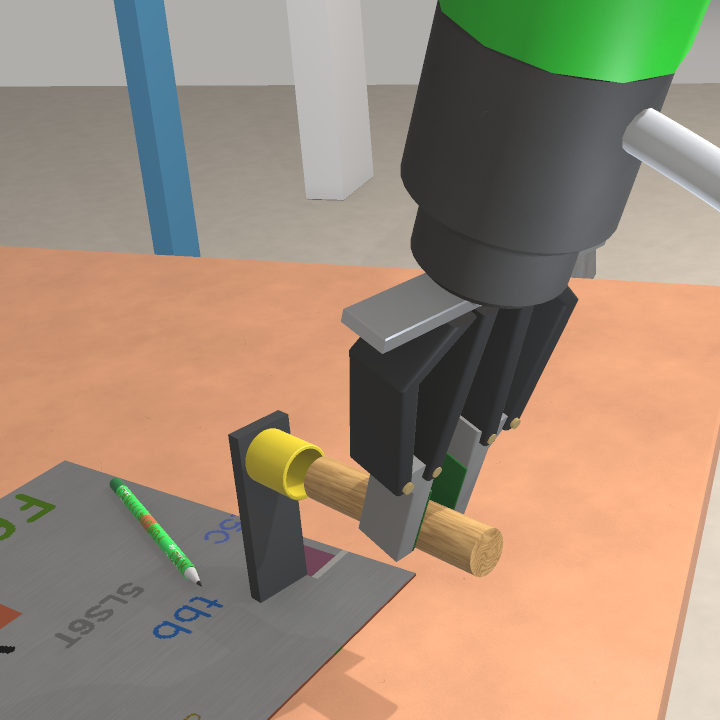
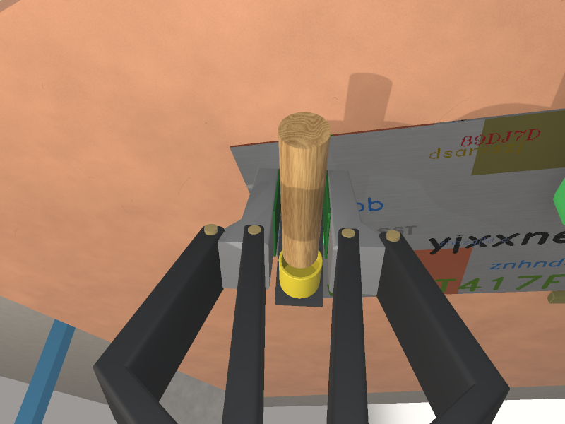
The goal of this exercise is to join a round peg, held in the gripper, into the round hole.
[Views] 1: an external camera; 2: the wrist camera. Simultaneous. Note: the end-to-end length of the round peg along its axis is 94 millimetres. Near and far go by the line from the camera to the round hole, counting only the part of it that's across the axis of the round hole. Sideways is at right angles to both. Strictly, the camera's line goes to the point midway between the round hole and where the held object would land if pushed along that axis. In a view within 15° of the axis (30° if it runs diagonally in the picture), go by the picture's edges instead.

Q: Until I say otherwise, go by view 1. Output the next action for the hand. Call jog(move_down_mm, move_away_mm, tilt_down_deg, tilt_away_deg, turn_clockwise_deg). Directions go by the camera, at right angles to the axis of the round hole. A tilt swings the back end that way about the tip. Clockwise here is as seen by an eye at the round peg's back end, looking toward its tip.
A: jog(0.9, 0.3, 0, 0, 0)
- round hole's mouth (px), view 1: [305, 472]
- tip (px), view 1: [320, 477]
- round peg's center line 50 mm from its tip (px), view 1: [404, 515]
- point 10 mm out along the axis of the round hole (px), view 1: [320, 480]
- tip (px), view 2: [300, 252]
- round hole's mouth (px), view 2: [300, 259]
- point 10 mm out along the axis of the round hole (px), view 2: [301, 251]
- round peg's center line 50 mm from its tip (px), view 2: [302, 199]
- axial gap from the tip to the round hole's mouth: 9.9 mm
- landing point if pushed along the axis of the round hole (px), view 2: [299, 260]
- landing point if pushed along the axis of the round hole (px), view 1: [305, 471]
